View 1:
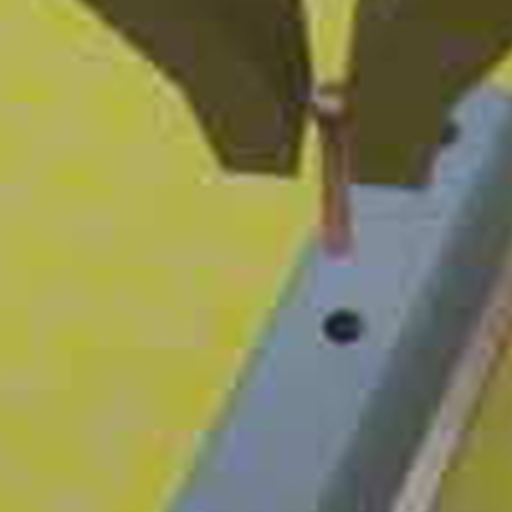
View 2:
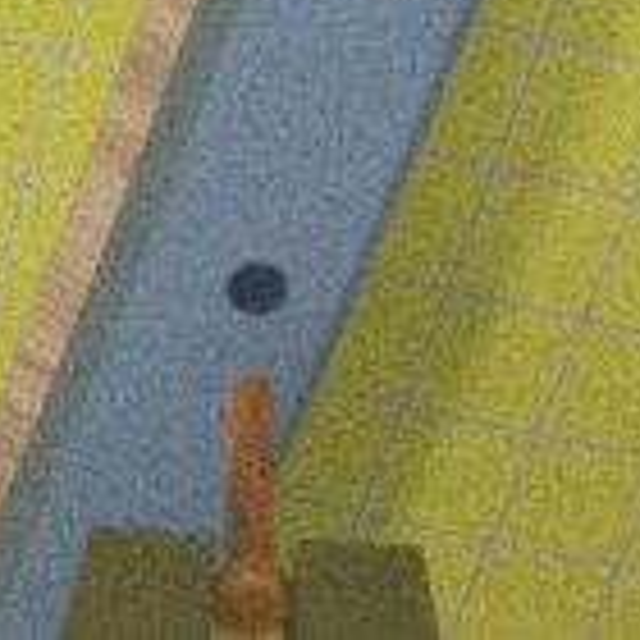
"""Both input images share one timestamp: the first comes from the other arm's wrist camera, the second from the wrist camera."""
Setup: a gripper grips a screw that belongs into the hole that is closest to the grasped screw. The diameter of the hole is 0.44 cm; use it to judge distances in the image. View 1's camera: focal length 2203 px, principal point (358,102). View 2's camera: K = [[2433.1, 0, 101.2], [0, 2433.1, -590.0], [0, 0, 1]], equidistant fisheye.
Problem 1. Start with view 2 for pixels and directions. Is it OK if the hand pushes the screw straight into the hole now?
Yes. It's lined up and straight, so push it straight in.
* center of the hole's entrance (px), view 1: (343,326)
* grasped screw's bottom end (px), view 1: (337,246)
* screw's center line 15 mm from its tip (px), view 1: (334,153)
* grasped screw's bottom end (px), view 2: (251,390)
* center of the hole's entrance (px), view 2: (257,289)
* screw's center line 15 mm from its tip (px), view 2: (251,522)
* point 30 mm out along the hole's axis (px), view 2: (254,535)
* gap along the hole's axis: 13.9 mm
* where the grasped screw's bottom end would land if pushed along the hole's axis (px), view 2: (252,285)
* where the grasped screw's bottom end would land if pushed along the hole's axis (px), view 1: (340,324)
